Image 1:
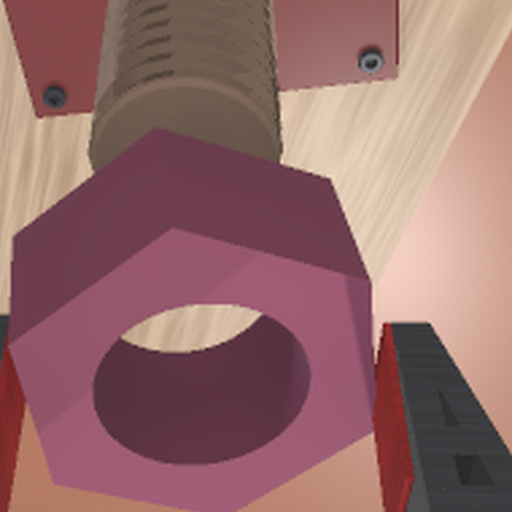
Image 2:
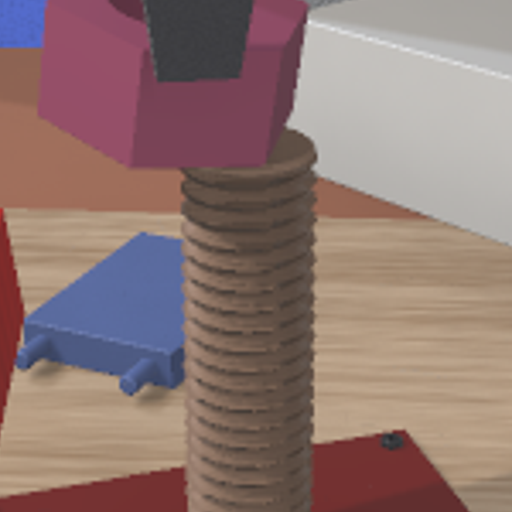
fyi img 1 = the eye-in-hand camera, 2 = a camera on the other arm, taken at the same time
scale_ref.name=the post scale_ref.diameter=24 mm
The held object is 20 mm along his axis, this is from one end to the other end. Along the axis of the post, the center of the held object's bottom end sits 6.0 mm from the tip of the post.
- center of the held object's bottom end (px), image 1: [183, 278]
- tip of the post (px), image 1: [185, 163]
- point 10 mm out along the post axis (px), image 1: [183, 217]
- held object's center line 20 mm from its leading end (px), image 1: [201, 387]
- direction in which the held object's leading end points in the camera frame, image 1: [-0.07, -0.63, 0.78]
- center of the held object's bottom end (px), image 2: [168, 115]
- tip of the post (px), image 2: [248, 143]
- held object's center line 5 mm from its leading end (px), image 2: [171, 88]
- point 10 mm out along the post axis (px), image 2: [248, 88]
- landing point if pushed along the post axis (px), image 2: [169, 148]
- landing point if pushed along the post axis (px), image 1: [184, 247]

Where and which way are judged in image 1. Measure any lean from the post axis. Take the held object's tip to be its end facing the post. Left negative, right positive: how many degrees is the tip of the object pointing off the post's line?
-7°

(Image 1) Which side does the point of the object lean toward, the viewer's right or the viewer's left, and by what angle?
The viewer's left, 7°

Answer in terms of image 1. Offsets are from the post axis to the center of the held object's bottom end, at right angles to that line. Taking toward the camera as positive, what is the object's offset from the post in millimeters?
-13.6 mm

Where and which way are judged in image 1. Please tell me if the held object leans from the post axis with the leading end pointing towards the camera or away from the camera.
away

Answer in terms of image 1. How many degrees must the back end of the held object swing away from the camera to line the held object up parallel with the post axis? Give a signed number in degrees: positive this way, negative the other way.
7

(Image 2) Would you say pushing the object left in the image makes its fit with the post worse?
Yes

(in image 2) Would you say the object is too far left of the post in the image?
Yes

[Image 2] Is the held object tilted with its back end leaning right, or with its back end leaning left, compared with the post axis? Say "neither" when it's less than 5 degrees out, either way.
right
